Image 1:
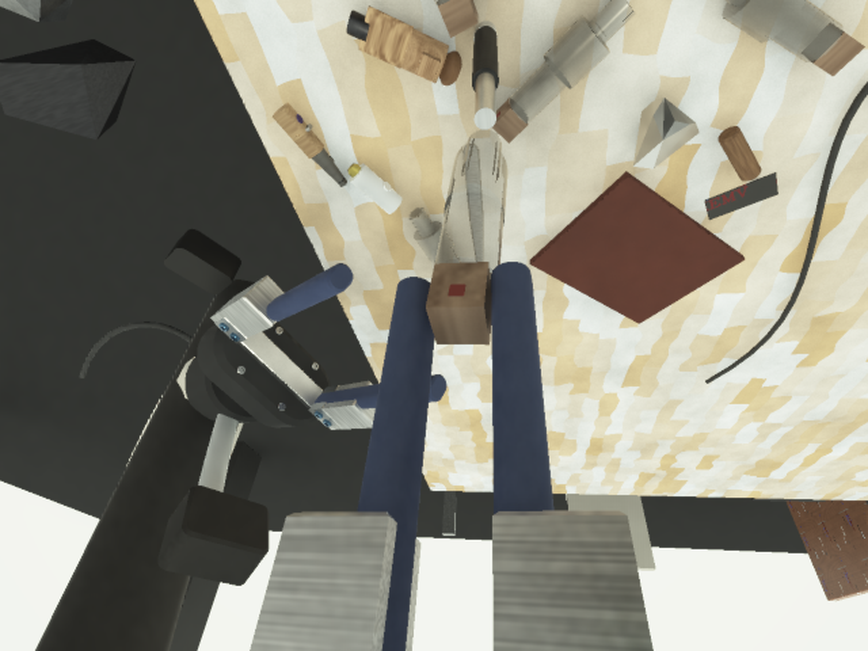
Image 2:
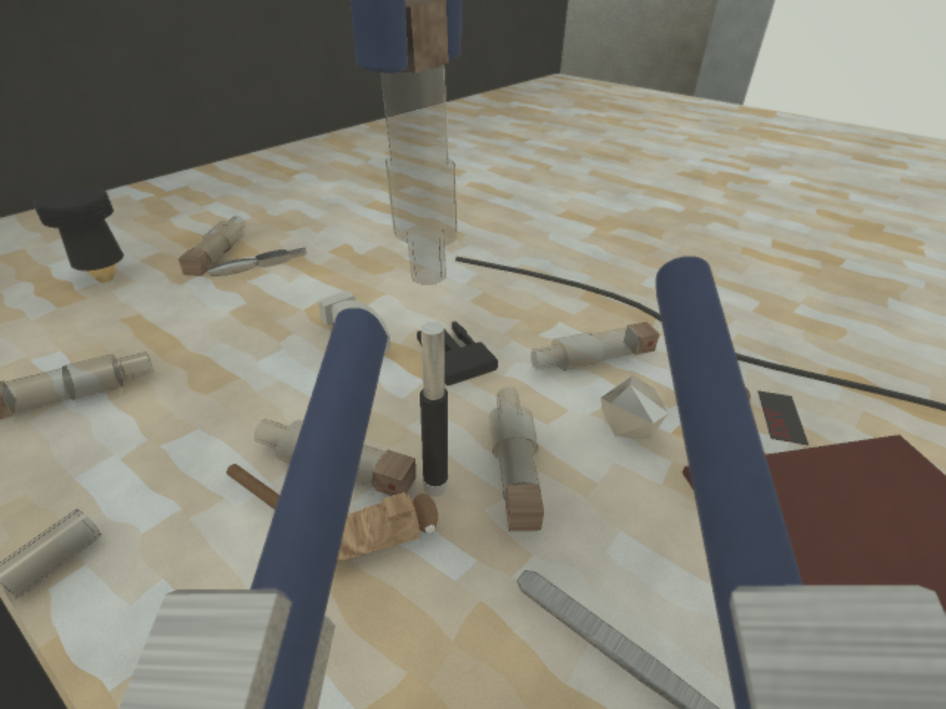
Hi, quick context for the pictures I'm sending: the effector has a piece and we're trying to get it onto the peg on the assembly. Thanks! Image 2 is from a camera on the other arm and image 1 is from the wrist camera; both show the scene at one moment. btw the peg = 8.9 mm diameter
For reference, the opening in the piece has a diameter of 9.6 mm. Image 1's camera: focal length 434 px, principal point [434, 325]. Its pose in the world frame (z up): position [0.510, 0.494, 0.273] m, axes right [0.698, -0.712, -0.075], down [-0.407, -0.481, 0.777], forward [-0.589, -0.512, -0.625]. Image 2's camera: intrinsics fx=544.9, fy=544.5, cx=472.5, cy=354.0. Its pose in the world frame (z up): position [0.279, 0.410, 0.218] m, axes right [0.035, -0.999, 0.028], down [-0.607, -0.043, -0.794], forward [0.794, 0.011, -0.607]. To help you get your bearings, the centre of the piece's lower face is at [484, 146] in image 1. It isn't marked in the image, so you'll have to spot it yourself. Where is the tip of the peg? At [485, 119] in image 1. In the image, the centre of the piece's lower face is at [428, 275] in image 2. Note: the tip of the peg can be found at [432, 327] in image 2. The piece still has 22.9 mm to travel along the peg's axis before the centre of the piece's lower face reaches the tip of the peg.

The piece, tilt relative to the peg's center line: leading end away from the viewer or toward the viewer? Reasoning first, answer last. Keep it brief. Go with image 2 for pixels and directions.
If it were straight, the piece would be seen about 61° from end-on
It's seen about 58° from end-on
Its rear end leans 61 - 58 = 3° toward the viewer, so its leading end points away from the viewer
Final answer: away

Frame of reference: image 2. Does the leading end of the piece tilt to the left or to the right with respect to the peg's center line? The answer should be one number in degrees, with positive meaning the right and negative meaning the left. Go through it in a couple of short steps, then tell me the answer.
Leading end at [428, 275]
50 mm back along its center line: [417, 137]
If it were straight, that would be at [425, 134]
The difference has a component of 7.4 px to the left
At about 3.25 px/mm, that's 7.4 / 3.25 = 2.3 mm
Its rear end leans asin(2.3 / 50) = 3° that way, so its leading end points to the right
Final answer: +3
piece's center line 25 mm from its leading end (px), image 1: [478, 185]
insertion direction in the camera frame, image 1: [0.08, -0.78, 0.63]
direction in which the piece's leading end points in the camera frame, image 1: [0.14, -0.78, 0.61]
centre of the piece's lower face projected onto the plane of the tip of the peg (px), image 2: [430, 327]
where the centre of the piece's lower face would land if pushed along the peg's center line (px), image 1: [484, 116]
